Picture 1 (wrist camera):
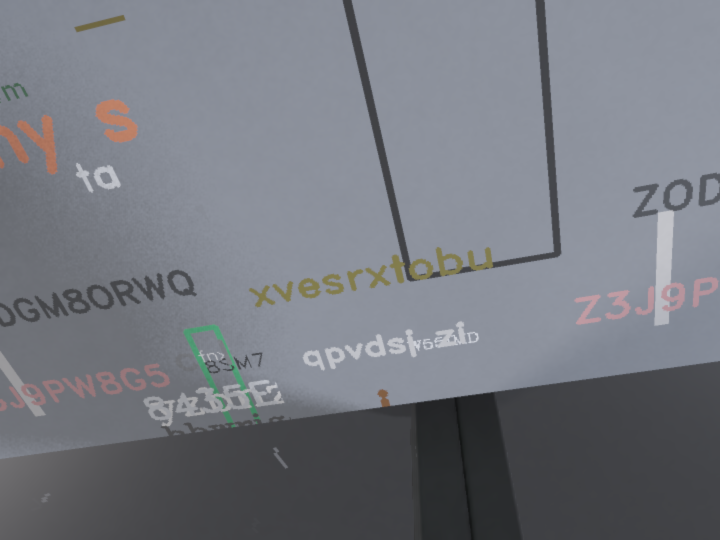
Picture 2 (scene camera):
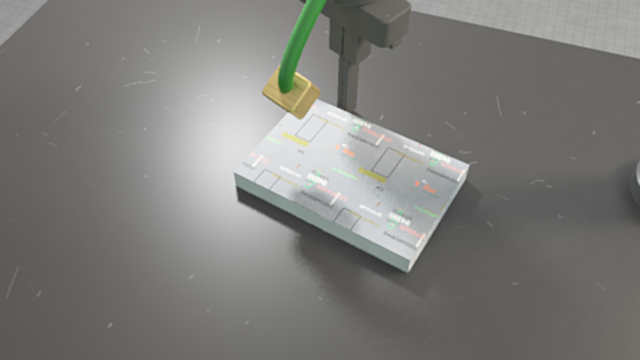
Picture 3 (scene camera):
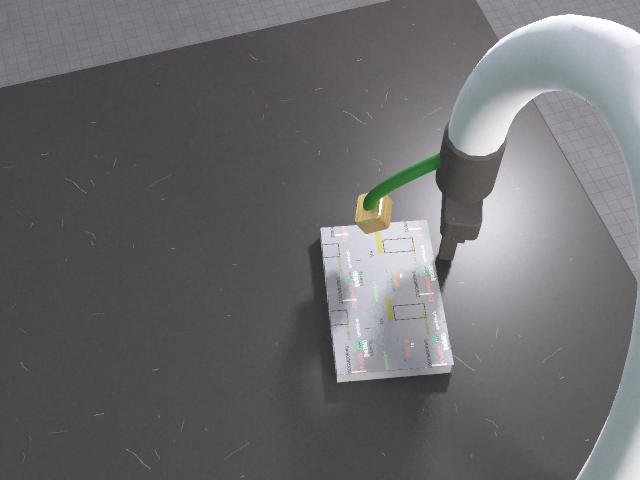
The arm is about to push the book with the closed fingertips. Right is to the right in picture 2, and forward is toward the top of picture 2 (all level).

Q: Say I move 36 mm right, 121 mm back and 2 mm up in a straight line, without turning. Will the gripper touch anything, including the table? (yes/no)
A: yes
